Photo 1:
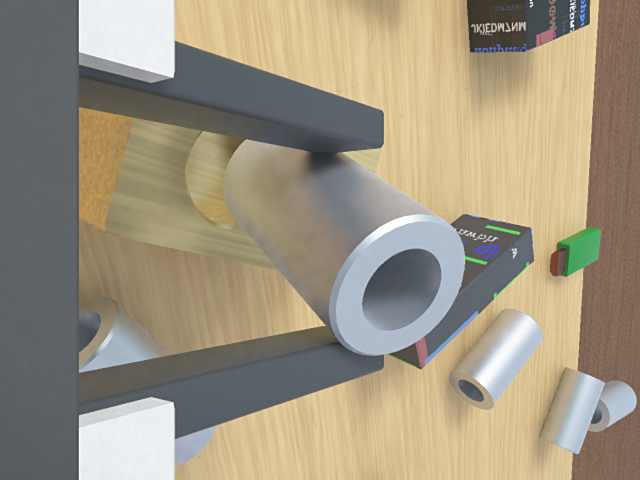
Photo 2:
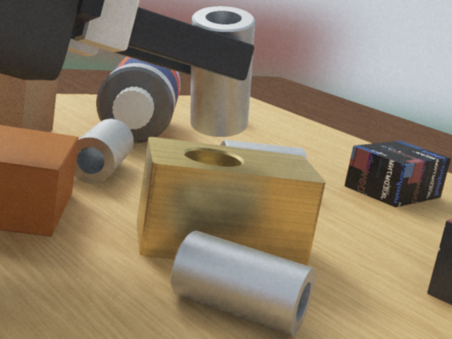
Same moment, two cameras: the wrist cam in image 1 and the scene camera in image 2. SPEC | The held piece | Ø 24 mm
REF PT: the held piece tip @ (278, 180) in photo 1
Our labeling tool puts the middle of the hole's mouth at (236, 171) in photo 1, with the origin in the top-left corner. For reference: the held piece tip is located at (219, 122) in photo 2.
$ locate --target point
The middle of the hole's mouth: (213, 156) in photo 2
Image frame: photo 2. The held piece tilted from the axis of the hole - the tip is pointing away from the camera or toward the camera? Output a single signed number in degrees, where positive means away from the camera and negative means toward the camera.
18
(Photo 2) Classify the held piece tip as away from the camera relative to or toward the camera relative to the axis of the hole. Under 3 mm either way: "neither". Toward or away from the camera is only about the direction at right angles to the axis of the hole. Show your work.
Photo 2: tip at (219, 122), hole at (213, 156)
Photo 1: tip at (278, 180), hole at (236, 171)
Let g be the gap along the axis, d the offset away from photo 2's camera, and s the offset to the right in photo 2
s ≈ 0.0 mm
In photo 2 it looks 14.5 mm out along the axis: 0.96 g + 0.26 d = 14.5
In photo 1 it looks -0.1 mm across the axis (down is positive): -0.96 d + 0.27 s = -0.1
Solving: g = 15.1 mm, d = 0.1 mm
Final answer: neither
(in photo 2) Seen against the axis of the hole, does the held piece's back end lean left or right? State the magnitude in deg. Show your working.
Tip at (219, 122)
30 mm back along its center line: (222, 55)
If it were straight, that would be at (231, 50)
The difference has a component of 8.1 px left
At about 2.53 px/mm, that's 8.1 / 2.53 = 3.2 mm
Its back end leans asin(3.2 / 30) = 6° that way, so its tip points right
Final answer: left, 6°
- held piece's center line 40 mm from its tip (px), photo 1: (382, 272)
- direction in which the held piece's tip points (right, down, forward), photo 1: [-0.45, -0.43, 0.78]
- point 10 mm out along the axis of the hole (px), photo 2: (217, 133)
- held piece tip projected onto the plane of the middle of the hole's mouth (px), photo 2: (213, 156)
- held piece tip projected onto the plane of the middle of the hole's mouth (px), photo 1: (236, 171)
